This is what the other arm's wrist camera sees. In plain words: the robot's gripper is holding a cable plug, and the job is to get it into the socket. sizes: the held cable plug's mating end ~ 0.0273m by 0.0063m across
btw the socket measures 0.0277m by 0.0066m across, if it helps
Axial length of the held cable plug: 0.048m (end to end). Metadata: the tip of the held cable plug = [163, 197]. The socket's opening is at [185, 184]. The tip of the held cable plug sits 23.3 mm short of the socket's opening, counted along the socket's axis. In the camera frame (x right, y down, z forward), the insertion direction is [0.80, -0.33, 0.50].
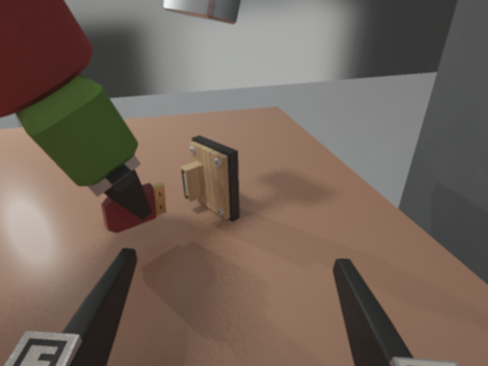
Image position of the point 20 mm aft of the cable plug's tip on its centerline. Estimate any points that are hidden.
[140, 205]
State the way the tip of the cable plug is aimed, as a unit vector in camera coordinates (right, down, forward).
[0.79, -0.29, 0.54]
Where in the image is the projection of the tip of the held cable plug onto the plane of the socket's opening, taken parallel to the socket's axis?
[188, 187]
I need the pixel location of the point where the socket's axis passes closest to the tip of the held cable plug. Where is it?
[160, 194]
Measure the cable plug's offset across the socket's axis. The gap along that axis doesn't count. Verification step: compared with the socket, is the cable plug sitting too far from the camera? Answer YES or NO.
NO
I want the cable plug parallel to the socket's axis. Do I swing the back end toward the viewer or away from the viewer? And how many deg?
Away, 3°
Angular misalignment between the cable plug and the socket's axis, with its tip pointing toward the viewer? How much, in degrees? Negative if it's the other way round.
-3
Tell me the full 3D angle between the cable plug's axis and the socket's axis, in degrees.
3°
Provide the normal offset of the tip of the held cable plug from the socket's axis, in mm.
4.8 mm
